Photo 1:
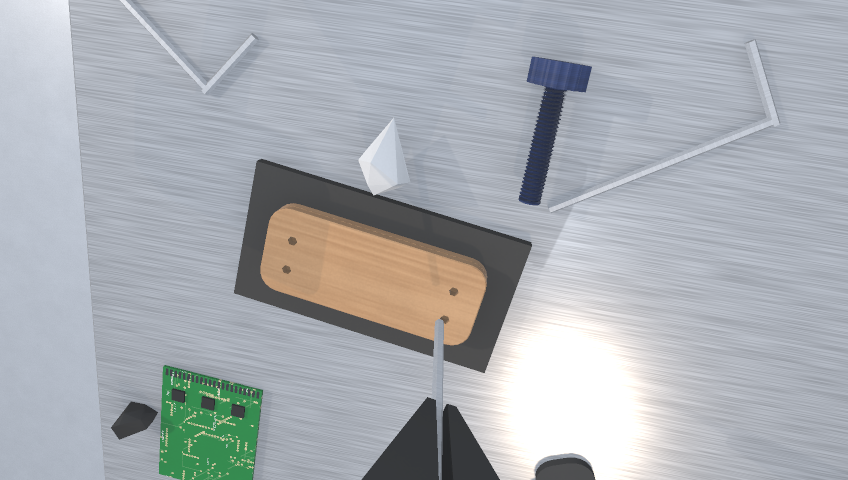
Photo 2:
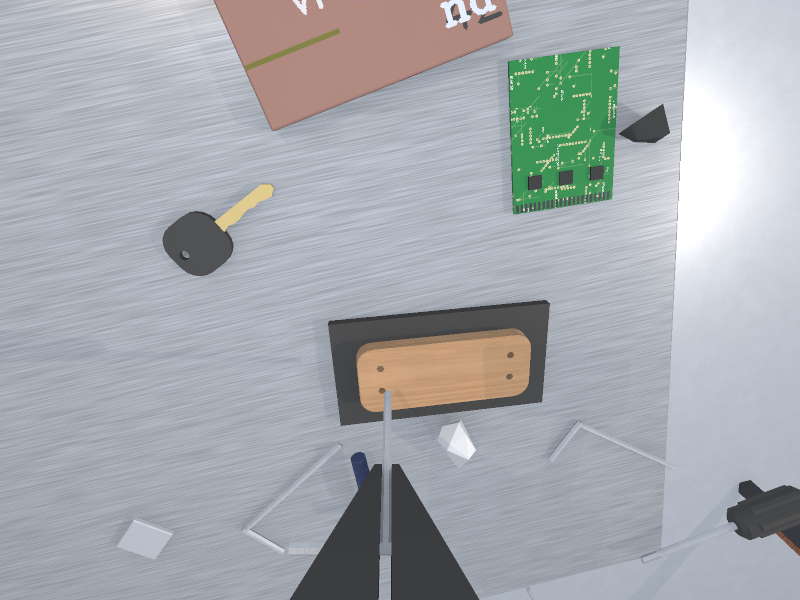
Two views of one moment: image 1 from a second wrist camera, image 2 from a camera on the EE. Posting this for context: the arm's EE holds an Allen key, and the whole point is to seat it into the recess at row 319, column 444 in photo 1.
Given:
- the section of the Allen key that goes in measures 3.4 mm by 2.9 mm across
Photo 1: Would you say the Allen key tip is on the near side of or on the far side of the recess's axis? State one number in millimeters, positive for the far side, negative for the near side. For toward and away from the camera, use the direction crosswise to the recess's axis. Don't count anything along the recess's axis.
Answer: -5.0
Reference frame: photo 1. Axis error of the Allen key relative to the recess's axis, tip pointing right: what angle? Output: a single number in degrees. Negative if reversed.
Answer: -6
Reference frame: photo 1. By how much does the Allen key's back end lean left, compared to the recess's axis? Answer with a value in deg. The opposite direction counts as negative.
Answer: -6
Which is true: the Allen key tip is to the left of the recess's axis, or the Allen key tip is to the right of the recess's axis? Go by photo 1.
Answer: left
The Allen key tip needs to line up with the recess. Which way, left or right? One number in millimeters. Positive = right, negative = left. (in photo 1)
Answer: 1.6
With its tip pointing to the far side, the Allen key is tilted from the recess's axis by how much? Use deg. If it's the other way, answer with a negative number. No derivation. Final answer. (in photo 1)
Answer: -1
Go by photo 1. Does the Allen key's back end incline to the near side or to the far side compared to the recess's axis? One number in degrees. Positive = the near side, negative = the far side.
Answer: -1
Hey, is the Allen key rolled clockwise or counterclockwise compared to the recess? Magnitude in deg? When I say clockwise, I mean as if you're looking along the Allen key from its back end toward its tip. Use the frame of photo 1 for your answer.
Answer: Unclear from this view: probably between 29° clockwise and 1° counterclockwise. A closer look or another angle would help.
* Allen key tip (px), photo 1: (439, 322)
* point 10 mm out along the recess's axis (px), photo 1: (441, 332)
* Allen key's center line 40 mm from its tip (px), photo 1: (437, 392)
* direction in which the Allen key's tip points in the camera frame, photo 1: [0.04, -0.35, 0.94]
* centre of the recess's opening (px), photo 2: (380, 369)
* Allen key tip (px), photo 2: (387, 392)
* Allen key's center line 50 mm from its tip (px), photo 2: (386, 477)
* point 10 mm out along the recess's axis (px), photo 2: (382, 380)
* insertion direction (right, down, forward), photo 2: [-0.12, -0.36, 0.93]
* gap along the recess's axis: 12.7 mm
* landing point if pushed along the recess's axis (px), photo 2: (385, 377)
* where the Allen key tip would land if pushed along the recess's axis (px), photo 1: (443, 306)
